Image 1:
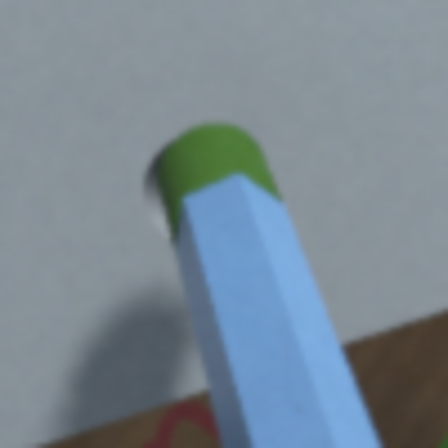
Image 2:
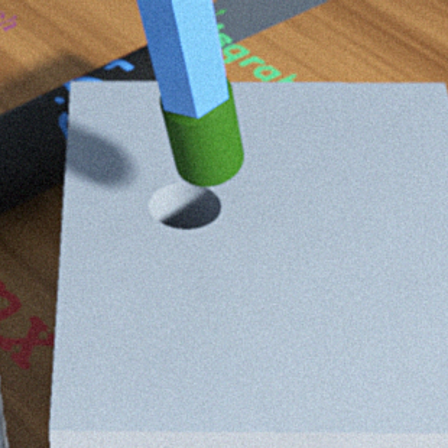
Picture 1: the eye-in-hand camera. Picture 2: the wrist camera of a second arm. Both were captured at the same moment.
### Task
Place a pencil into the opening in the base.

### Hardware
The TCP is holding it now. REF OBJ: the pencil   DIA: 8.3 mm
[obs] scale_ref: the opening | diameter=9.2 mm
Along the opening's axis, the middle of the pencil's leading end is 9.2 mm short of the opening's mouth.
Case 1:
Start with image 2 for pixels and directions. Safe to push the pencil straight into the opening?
No. Swing the pencil's back end 10 deg right and 13 deg to the far side, pivoting on its leading end. Move the pencil 3 mm left and 3 mm to the far side. Then push it straight in.
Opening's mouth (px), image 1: (199, 190)
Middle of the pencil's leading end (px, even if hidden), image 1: (210, 170)
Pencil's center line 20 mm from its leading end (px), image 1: (241, 264)
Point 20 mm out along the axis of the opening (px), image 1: (153, 252)
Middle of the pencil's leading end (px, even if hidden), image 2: (210, 164)
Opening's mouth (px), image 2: (185, 205)
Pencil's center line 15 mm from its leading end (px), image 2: (191, 78)
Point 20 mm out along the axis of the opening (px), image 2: (191, 71)
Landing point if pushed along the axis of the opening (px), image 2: (207, 223)
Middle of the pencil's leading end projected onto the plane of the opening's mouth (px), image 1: (229, 145)
